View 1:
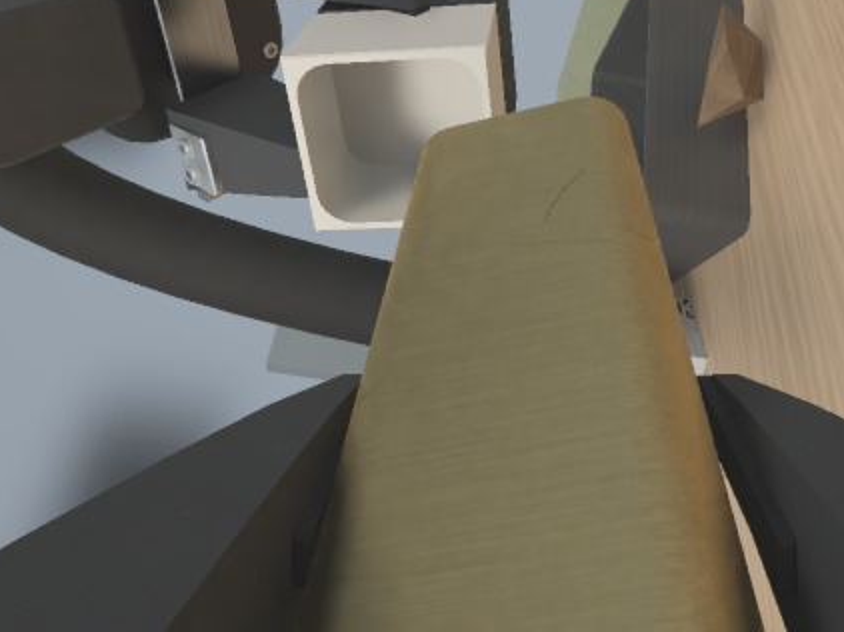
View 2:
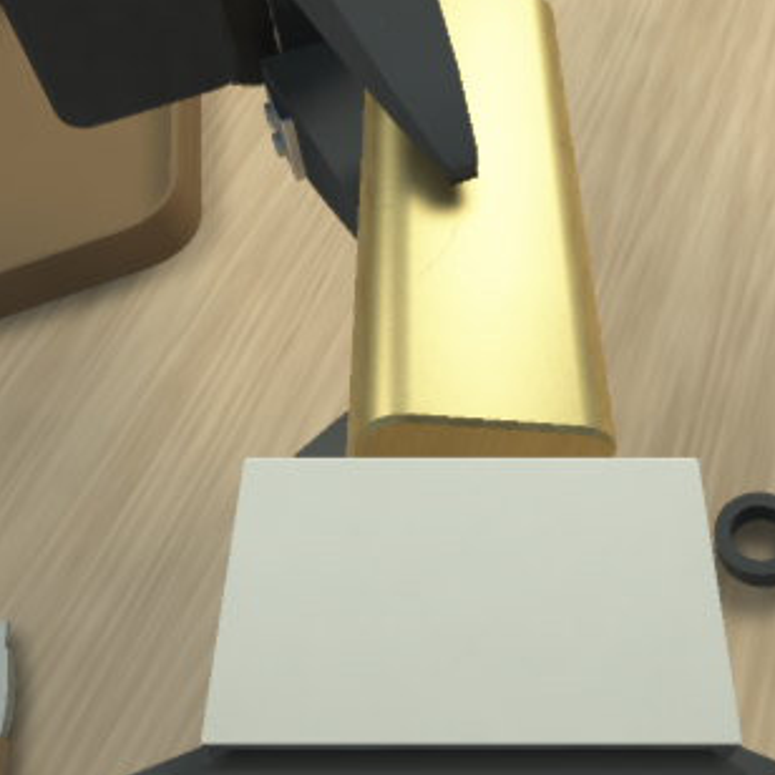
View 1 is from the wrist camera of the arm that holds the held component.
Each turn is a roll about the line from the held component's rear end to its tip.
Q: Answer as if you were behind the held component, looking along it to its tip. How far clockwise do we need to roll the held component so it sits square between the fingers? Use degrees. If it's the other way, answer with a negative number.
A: 13

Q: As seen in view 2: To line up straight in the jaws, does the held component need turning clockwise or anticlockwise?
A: Anticlockwise
